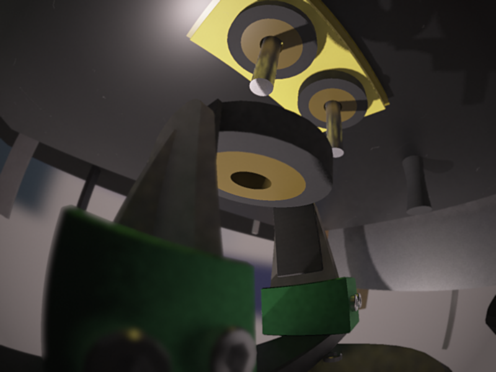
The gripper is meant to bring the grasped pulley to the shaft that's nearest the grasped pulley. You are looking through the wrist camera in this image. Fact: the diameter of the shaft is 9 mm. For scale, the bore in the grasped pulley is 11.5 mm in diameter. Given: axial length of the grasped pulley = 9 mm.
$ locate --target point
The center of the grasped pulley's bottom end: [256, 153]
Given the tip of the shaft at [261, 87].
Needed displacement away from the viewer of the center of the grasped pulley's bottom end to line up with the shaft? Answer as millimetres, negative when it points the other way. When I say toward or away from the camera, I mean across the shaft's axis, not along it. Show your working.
Leading end at [256, 153], shaft at [261, 87]
Gap along the axis ≈ 29.3 mm
Pushed straight on, it lands at [269, 88]
Its miss has a component of 1.0 px toward the viewer
Scale that way ≈ 1.96 px/mm
Offset = 1.0 / 1.96 = 0.5 mm
Answer: 0.5
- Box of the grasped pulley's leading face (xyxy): [184, 98, 332, 184]
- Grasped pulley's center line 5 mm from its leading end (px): [253, 168]
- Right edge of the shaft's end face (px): [273, 89]
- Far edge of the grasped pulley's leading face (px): [249, 181]
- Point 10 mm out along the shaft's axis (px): [257, 105]
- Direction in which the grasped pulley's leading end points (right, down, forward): [0.19, -0.91, 0.37]
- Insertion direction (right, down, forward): [0.19, -0.91, 0.37]
